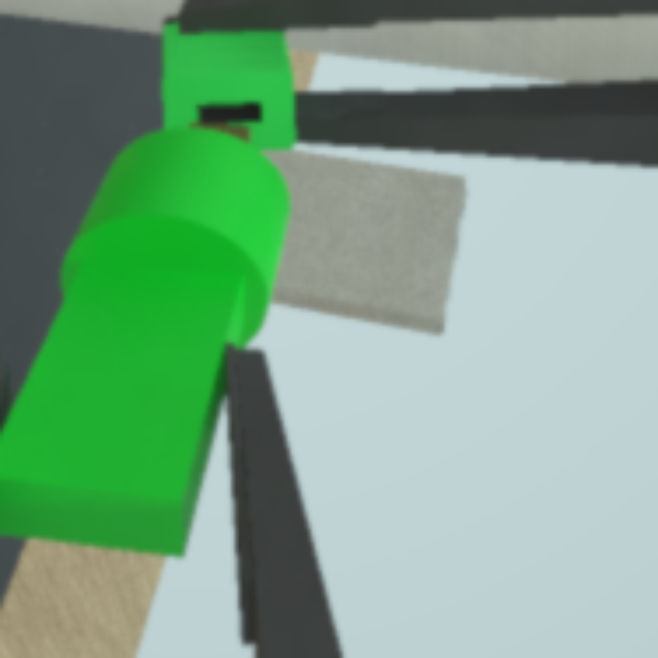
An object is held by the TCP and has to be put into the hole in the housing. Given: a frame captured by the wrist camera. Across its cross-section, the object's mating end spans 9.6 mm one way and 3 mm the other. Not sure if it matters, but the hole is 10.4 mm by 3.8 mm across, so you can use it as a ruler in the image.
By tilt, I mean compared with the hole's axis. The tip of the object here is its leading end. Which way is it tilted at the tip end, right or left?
right

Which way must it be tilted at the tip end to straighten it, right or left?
left

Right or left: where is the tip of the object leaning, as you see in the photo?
right

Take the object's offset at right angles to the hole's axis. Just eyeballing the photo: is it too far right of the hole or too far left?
It's too far left.

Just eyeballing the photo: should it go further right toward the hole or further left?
It should go further right.

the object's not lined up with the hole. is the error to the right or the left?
to the left
